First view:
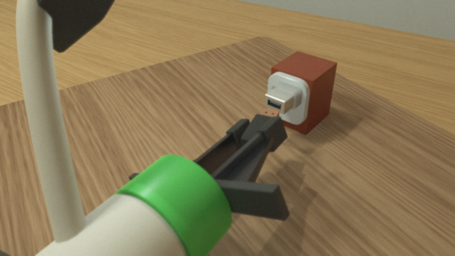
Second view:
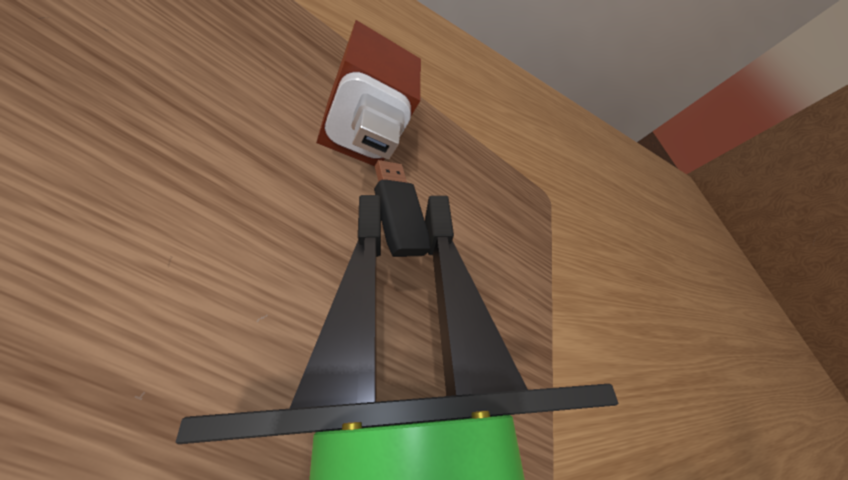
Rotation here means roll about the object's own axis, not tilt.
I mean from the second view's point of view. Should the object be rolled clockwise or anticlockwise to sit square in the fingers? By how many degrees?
Anticlockwise, 25°
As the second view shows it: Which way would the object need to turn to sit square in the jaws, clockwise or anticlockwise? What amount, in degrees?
Anticlockwise, 25°
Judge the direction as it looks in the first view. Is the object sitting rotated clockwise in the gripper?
Yes
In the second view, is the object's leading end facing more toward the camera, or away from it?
Away
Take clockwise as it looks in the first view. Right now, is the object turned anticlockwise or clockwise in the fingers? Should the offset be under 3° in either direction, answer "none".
Clockwise
